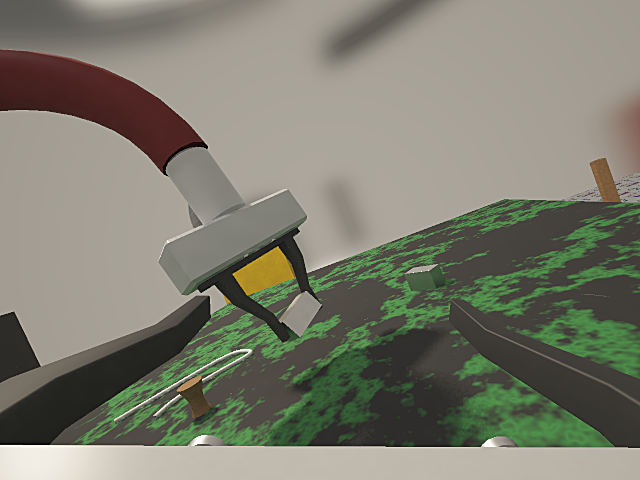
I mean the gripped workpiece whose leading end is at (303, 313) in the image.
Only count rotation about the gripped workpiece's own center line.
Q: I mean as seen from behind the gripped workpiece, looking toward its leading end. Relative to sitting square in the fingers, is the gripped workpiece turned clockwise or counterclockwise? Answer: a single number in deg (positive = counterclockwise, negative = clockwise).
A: -12.4
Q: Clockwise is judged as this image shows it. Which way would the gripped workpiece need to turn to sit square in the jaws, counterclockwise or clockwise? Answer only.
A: Clockwise
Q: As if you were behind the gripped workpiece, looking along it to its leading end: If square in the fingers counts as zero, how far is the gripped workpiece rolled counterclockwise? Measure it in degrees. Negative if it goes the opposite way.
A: -12.4
